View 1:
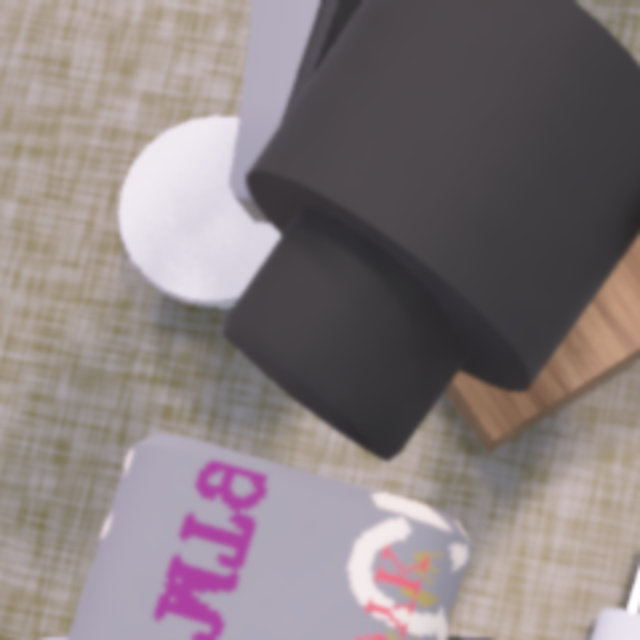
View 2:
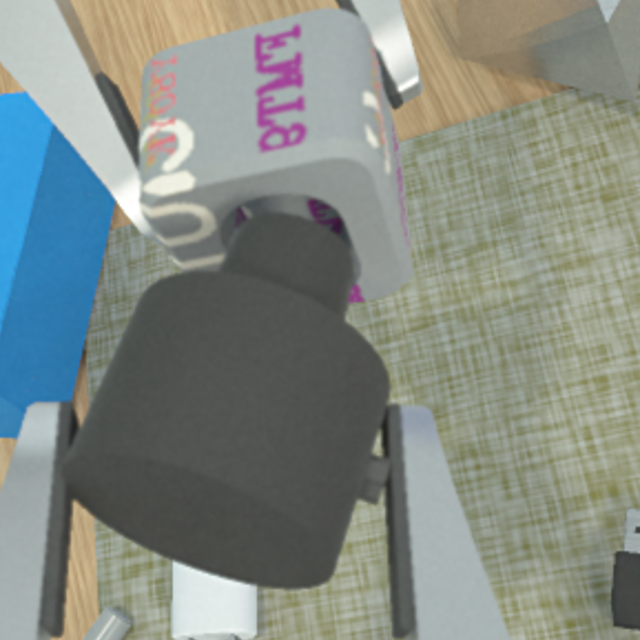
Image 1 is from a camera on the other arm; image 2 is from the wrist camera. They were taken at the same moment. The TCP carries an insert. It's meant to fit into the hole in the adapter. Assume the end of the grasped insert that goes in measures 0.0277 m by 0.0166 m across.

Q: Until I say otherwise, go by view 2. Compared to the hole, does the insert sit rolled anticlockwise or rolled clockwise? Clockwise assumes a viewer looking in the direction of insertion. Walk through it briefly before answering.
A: Across its leading end, its midline runs from (238, 258) to (349, 292)
Matched to the hole, that would run from (240, 270) to (348, 281)
So it's rolled about 18° clockwise
Answer: Clockwise

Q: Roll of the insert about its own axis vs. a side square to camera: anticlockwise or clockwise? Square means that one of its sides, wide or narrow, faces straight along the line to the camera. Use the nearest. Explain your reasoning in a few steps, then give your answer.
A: Across its leading end, its midline runs from (238, 258) to (349, 292)
Square to the camera, that would run from (238, 254) to (347, 296)
So it's rolled about 8° anticlockwise
Answer: Anticlockwise

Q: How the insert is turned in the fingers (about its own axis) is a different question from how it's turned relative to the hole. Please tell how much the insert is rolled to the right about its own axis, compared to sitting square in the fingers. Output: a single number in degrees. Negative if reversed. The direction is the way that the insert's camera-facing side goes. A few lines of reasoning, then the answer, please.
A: Across its leading end, its midline runs from (238, 258) to (349, 292)
Square in the fingers, that would run from (238, 258) to (349, 292)
So it's rolled about 0°
Answer: 0

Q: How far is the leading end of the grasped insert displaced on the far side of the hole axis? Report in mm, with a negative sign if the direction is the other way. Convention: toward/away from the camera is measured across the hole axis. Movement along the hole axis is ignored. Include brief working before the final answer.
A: View 2: leading end at (293, 275), hole at (292, 254)
View 1: leading end at (309, 400), hole at (307, 509)
Let g be the gap along the axis, d the offset away from view 2's camera, and s the offset to the right in view 2
s ≈ 0.0 mm
In view 2 it looks 2.8 mm out along the axis: 0.83 g + 0.56 d = 2.8
In view 1 it looks 10.6 mm out along the axis: 0.99 g - 0.16 d - 0.06 s = 10.6
Solving: g = 9.3 mm, d = -8.8 mm
Answer: -8.8

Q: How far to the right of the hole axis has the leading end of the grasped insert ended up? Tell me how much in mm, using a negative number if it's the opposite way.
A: 0.0

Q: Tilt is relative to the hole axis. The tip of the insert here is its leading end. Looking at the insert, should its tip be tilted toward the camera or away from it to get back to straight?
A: toward

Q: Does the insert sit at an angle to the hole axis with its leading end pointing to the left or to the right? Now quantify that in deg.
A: 20° right
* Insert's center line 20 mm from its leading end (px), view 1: (425, 234)
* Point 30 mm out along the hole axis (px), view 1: (388, 251)
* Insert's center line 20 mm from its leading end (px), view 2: (244, 400)
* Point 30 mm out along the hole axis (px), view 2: (301, 441)
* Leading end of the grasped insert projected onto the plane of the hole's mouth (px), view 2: (290, 218)
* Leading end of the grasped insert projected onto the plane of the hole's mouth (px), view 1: (281, 487)
